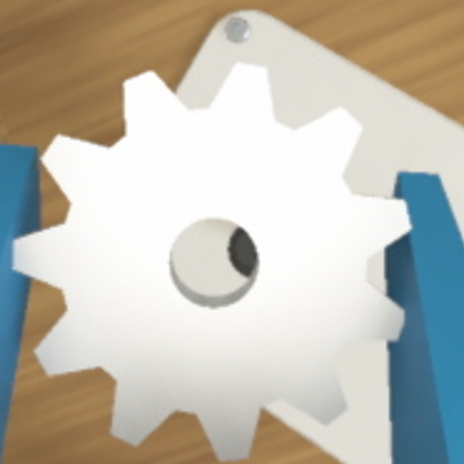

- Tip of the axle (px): (251, 248)
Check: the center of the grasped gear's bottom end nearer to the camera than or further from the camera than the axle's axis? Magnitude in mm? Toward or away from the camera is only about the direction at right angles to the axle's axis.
Nearer, 0.4 mm
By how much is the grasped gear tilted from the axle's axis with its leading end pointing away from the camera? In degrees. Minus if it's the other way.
20
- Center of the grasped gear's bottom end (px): (214, 253)
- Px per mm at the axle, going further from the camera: 6.3
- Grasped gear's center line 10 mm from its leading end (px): (214, 260)
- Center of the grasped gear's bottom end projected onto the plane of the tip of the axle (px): (253, 257)
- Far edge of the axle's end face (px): (235, 246)
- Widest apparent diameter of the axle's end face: 35 px
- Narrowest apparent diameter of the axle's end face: 33 px
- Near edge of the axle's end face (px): (268, 250)
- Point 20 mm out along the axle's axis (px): (207, 243)
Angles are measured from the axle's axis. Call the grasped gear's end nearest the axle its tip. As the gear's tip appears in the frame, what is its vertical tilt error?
Tip tilted up
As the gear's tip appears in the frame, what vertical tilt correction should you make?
Tip tilted down
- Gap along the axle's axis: 17.7 mm
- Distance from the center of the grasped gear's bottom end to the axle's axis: 1.4 mm
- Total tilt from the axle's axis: 20 deg
